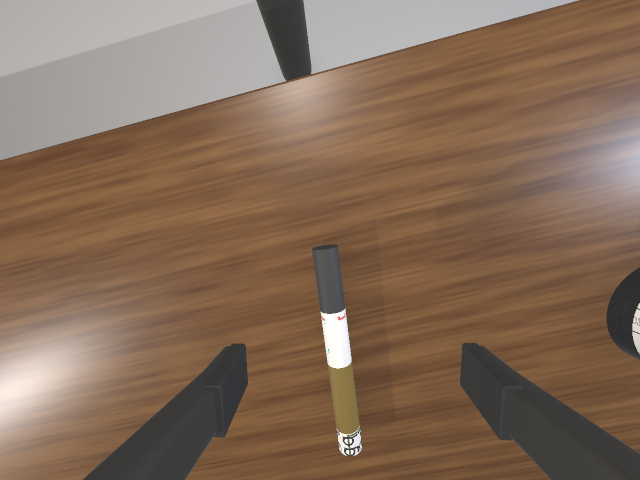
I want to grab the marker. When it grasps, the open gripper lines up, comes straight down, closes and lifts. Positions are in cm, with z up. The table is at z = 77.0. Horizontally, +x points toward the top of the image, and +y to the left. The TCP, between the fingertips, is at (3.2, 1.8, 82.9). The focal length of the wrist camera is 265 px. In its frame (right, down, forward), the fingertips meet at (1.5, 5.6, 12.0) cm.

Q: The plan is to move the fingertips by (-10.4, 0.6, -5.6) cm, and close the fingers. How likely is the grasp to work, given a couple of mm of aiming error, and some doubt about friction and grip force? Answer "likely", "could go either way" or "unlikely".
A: could go either way

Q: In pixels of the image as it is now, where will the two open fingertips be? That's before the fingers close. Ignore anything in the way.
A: (268, 449) and (402, 451)
